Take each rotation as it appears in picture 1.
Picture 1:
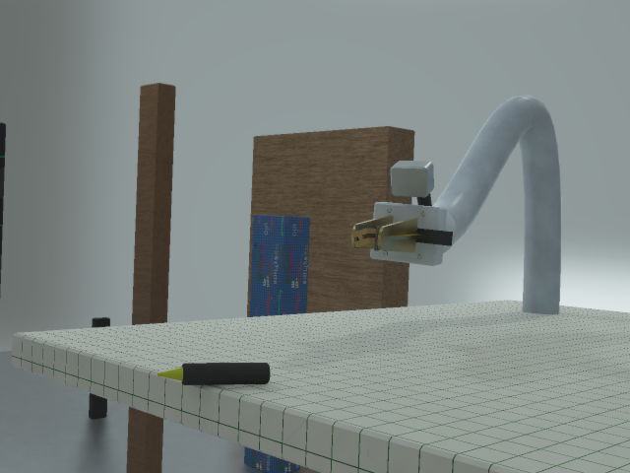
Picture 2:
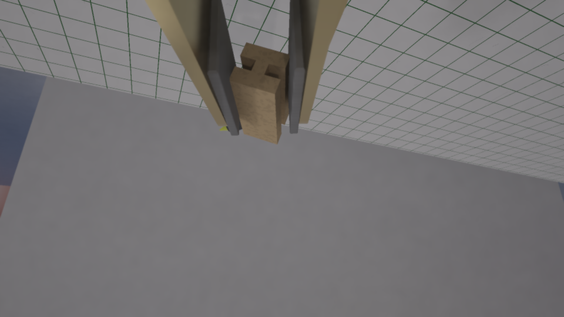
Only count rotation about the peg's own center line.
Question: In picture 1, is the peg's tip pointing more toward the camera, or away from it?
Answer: toward

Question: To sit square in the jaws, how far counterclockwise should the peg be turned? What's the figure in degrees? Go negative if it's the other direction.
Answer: -21

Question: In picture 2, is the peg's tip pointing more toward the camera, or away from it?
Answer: away
